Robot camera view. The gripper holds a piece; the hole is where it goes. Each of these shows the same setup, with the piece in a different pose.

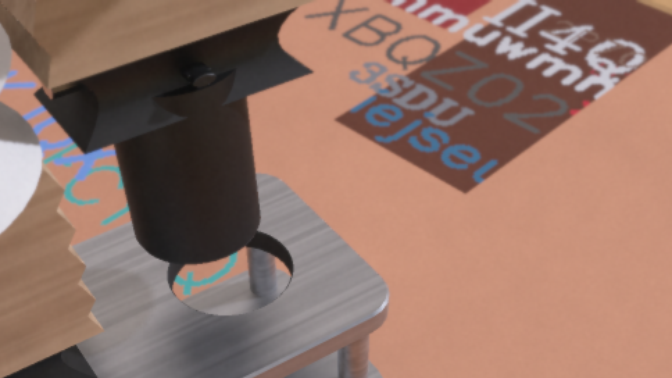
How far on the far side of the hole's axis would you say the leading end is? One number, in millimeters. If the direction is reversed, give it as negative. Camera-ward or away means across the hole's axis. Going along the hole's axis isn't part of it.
-3.0

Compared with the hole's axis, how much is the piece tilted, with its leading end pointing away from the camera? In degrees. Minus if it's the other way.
-5

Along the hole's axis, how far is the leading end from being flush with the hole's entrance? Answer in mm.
11.6 mm

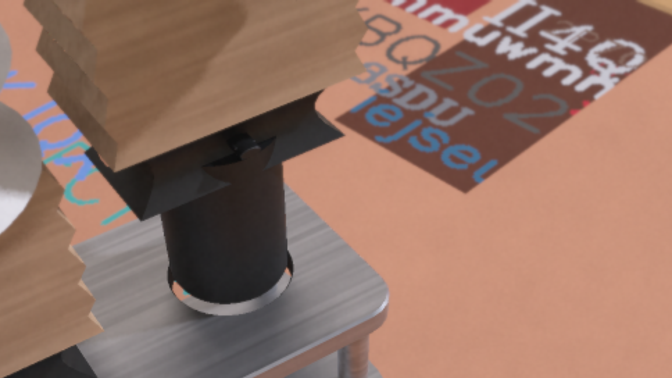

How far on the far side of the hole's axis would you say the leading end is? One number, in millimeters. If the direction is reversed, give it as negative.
0.0

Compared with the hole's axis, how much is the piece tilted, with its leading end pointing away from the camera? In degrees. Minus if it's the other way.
0

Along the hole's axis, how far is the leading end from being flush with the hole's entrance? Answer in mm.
1.1 mm

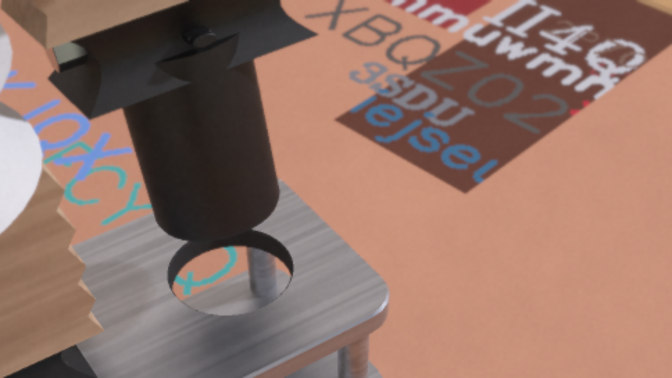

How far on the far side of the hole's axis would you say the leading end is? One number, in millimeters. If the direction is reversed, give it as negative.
-1.7

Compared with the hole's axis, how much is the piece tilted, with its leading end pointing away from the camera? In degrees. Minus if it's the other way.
-11

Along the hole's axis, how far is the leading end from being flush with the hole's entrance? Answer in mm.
13.3 mm

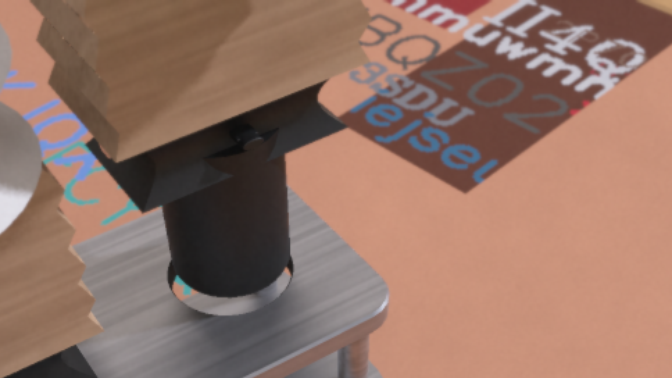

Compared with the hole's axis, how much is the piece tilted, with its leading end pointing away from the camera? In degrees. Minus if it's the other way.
0

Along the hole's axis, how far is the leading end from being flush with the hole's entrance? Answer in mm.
2.4 mm

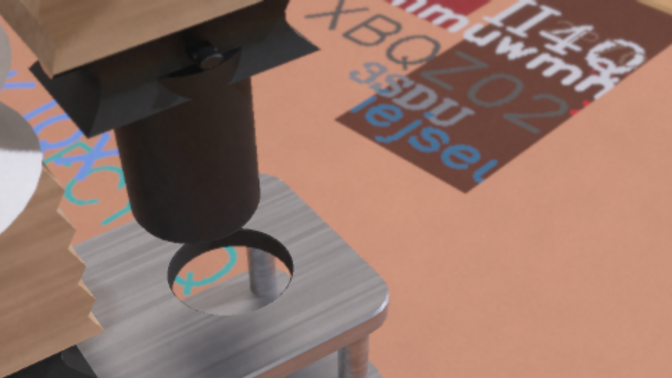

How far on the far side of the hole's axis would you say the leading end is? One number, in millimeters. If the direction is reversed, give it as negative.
-2.8

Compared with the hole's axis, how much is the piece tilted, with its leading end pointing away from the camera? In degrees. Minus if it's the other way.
0

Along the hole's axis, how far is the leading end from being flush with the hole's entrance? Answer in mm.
15.6 mm

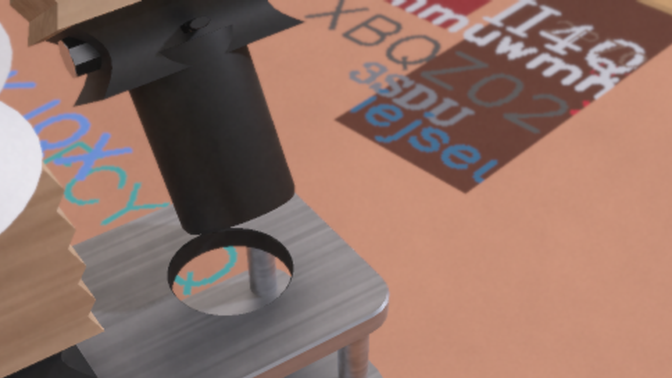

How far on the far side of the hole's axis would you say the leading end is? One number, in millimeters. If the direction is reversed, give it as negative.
3.4

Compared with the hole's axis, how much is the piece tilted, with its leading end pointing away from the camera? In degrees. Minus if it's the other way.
-29

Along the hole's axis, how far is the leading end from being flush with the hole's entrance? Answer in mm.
8.0 mm

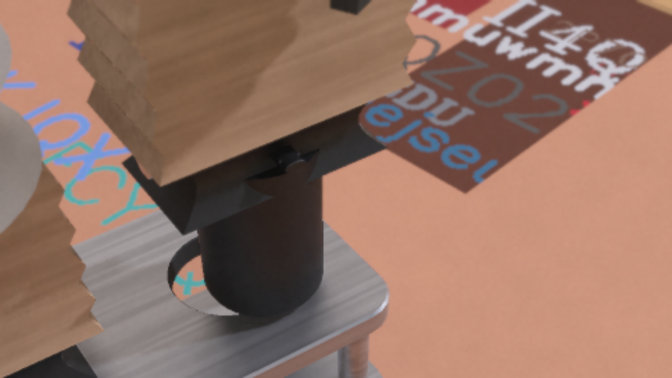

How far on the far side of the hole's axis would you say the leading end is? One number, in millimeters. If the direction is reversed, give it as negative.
-3.5

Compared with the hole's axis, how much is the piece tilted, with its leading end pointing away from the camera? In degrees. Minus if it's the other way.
0

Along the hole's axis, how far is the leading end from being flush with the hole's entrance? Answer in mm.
1.3 mm

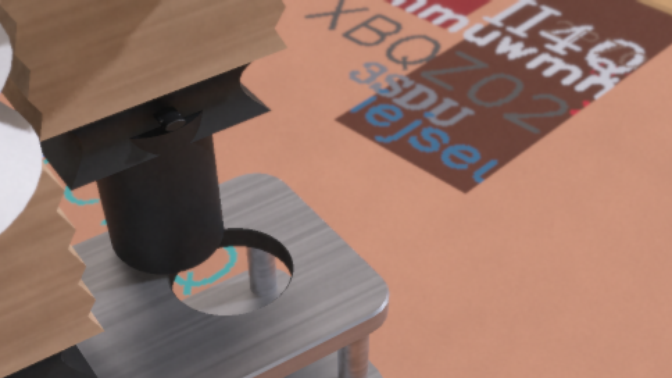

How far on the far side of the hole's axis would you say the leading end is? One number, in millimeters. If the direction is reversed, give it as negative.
9.2

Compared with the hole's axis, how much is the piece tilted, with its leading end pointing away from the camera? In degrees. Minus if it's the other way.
0

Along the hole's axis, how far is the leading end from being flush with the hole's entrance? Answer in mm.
0.2 mm
